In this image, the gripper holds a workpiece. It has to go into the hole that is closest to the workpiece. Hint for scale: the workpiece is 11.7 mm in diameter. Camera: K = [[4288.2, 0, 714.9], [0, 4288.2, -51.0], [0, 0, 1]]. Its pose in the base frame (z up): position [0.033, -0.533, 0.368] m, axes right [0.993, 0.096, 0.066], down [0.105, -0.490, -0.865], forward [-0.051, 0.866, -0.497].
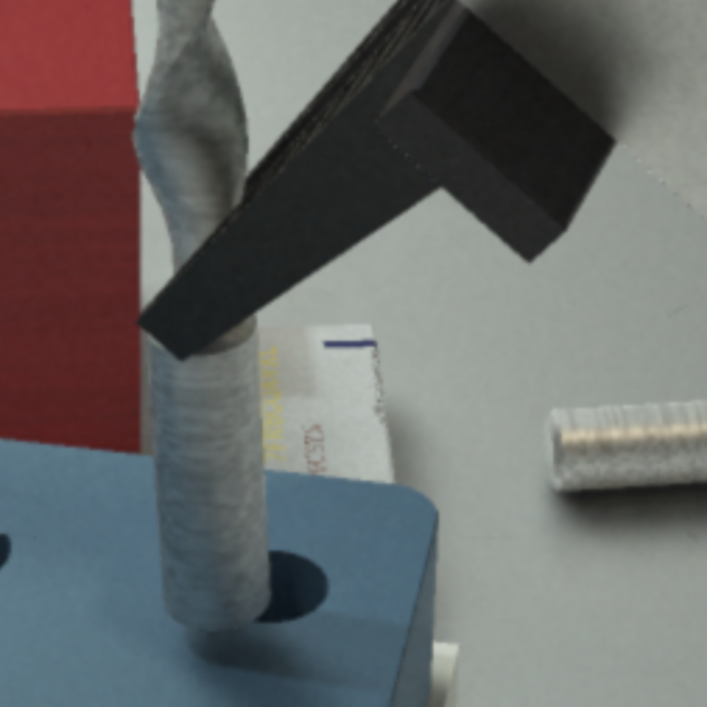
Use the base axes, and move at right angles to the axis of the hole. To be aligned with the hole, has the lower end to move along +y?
Yes
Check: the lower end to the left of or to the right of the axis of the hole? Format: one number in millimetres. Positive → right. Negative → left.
-5.9
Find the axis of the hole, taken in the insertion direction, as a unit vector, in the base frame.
[0.00, 0.00, -1.00]
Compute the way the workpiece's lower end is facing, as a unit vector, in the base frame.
[0.05, 0.01, -1.00]
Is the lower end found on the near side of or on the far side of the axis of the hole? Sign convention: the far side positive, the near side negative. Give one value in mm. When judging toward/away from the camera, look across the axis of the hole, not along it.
-7.7
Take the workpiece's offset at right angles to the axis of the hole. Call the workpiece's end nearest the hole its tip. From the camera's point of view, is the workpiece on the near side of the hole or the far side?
The near side.
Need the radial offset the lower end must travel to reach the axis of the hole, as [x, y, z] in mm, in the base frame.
[4.4, 8.6, 0.0]
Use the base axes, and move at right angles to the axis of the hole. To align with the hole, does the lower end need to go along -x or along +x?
+x
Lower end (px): [217, 605]
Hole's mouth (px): [271, 586]
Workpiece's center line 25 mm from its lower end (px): [206, 419]
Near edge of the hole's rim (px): [270, 623]
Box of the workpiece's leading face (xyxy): [174, 578, 259, 632]
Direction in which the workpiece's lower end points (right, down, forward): [-0.01, 0.86, 0.50]
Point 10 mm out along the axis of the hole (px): [272, 514]
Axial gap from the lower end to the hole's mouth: 3.5 mm
